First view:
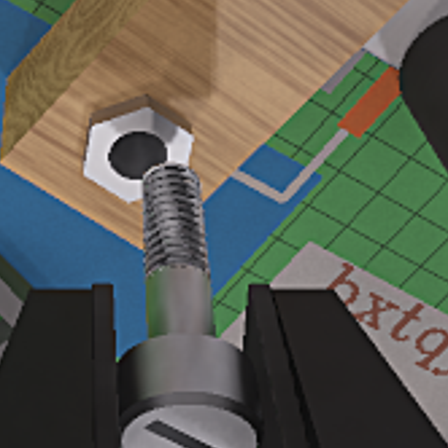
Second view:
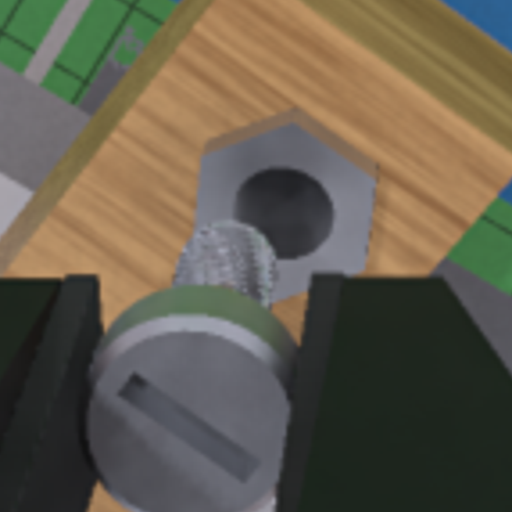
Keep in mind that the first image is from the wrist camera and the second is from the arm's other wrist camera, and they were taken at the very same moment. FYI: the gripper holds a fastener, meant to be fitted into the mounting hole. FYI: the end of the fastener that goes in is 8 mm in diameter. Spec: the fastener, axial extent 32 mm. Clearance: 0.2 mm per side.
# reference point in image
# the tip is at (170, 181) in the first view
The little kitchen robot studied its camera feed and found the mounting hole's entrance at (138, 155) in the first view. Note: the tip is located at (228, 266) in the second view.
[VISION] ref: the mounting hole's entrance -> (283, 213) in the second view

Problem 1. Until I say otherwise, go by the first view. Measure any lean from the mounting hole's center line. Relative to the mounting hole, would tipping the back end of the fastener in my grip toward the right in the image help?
Yes
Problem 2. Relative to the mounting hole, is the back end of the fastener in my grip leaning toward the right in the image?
No
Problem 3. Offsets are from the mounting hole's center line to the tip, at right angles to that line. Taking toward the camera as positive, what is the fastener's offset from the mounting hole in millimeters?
1 mm
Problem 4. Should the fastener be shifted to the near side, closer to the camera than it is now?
No
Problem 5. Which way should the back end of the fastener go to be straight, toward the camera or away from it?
Toward the camera, by 8°.
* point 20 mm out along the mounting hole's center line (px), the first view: (152, 268)
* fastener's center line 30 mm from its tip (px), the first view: (187, 418)
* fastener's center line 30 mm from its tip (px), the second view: (193, 414)
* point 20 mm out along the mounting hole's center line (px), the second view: (253, 335)
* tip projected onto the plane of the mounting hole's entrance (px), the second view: (239, 227)
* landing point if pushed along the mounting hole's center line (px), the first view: (164, 147)
